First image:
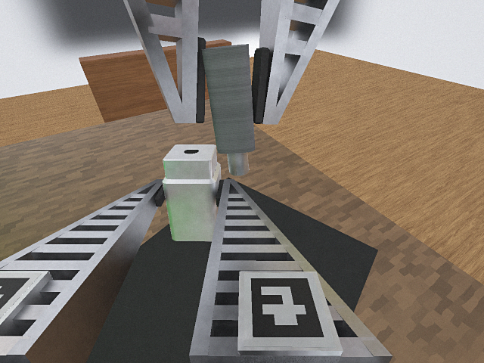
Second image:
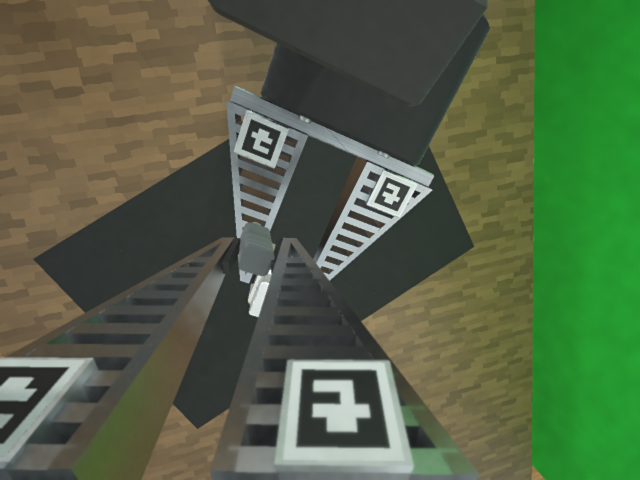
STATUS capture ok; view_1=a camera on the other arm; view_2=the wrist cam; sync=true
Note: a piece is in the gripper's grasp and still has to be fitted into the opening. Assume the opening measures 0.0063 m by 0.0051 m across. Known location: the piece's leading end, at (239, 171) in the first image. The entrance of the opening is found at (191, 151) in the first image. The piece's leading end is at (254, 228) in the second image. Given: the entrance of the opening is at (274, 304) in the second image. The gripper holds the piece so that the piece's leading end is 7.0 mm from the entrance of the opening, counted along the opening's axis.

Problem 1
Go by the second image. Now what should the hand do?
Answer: Swing the piece's rear end 6 deg to the left and 4 deg further from the camera, pivoting on its leading end. Move the piece 12 mm to the right and 40 mm further from the camera. Then push it straight in.
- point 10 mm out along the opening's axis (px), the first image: (188, 127)
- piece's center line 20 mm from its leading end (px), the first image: (231, 96)
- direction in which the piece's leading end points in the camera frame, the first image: [0.09, 0.85, 0.53]
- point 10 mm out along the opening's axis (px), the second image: (274, 318)
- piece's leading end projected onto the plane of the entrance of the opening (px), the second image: (256, 221)
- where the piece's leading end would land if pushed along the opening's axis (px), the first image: (239, 193)
